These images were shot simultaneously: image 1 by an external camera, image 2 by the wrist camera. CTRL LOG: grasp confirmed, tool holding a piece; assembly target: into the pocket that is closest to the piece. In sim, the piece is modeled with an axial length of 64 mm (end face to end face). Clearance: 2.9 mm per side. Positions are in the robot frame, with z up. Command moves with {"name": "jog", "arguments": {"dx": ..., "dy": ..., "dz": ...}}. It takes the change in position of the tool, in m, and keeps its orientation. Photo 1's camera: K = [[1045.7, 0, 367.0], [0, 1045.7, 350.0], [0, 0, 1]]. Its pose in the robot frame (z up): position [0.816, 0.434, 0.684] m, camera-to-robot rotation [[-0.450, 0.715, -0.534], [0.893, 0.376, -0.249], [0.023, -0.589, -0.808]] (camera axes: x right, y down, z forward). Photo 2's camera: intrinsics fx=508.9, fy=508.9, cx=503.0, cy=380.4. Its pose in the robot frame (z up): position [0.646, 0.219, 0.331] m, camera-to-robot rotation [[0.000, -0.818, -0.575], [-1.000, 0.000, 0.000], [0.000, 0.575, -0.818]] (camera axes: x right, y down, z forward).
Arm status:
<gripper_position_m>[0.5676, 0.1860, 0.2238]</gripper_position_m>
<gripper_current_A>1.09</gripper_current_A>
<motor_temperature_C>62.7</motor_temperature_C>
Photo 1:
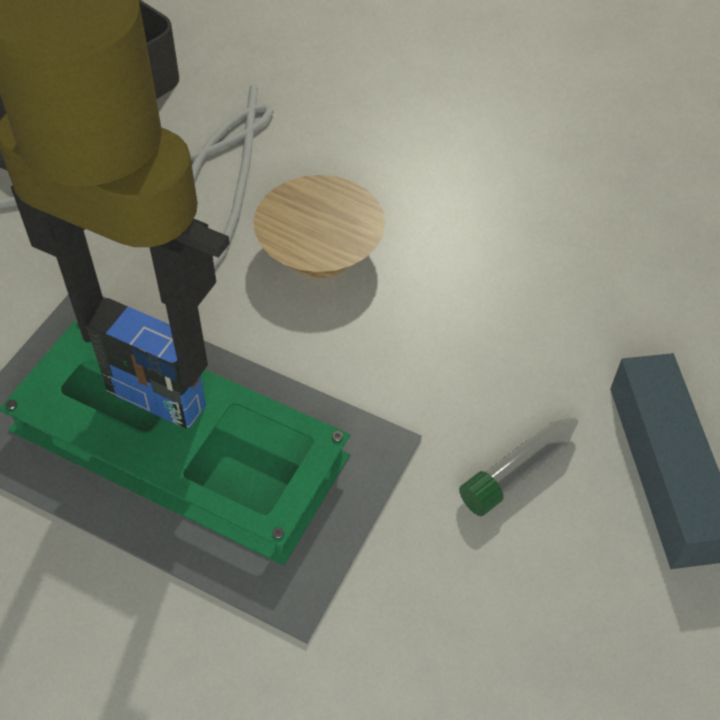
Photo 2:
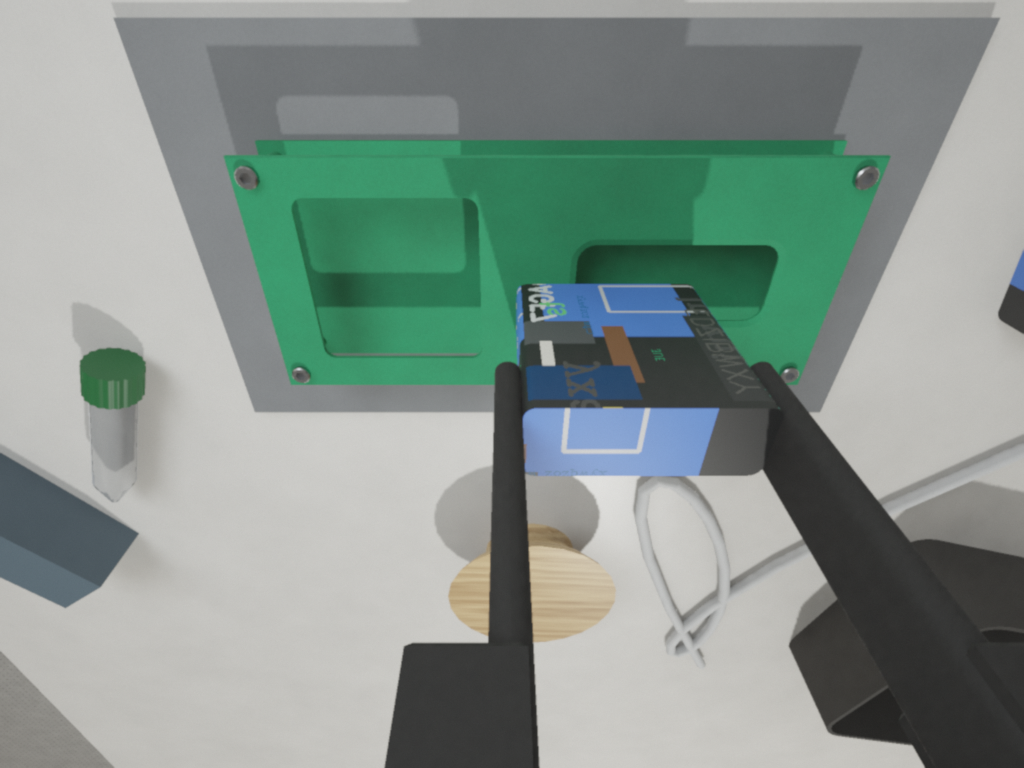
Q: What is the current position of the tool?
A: [0.5676, 0.1860, 0.2238]
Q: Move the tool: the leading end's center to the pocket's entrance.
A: {"name": "jog", "arguments": {"dx": 0.0096, "dy": -0.0216, "dz": -0.0002}}
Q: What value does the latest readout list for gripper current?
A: 1.09 A
